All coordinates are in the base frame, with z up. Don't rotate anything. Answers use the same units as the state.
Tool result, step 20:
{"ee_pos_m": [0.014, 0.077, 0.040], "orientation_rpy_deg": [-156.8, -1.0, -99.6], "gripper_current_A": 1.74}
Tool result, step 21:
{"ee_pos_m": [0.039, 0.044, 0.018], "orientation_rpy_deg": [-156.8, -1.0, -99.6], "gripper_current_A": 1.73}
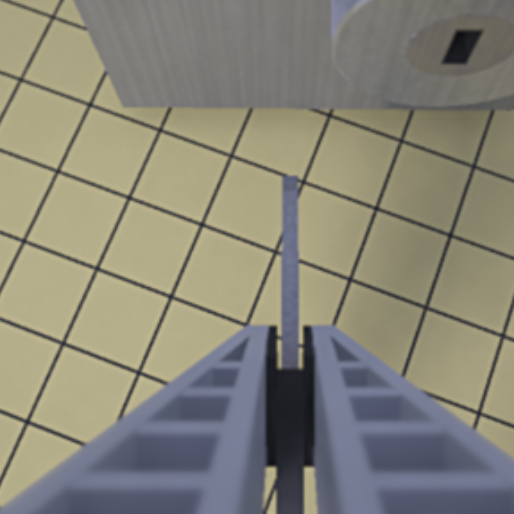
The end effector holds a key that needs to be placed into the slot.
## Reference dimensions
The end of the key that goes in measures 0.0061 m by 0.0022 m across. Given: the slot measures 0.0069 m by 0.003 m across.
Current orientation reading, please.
[-156.8, -1.0, -99.6]
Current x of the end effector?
0.039
